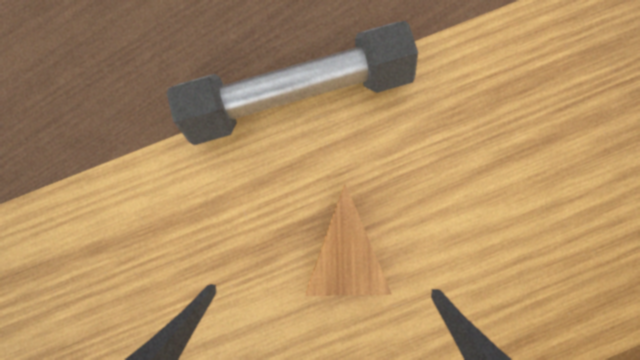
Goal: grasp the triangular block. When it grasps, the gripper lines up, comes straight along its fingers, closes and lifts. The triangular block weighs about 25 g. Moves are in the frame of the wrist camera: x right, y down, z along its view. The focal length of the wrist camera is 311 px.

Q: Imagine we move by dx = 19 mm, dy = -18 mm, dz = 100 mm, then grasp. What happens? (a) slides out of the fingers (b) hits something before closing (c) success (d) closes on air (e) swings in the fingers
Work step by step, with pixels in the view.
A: Open fingertips: (290, 214) and (407, 216)
Their height above the table: 12 mm
Way in: clear.
The fingers overlap it by 9 mm from their tips.
Width at the pads: 19 mm
Once gripped, the pads press on it about 20° from head-on.
Weight: about 25 g
Center of mass: (346, 255)
The pads can hold that.
Answer: c

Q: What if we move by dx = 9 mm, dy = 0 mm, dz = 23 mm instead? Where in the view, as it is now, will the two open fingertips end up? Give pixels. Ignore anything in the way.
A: (252, 270) and (432, 274)

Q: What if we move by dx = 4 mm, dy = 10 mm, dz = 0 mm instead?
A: (226, 314) and (441, 319)

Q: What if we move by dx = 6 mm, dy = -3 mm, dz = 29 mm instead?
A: (249, 260) and (422, 264)

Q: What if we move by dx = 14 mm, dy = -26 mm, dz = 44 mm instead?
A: (271, 208) and (428, 211)

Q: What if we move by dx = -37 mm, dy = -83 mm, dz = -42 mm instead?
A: (10, 12) and (339, 14)

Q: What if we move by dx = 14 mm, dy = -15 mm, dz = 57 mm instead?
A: (273, 226) and (418, 229)

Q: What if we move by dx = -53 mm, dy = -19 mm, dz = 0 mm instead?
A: (77, 239) and (290, 243)
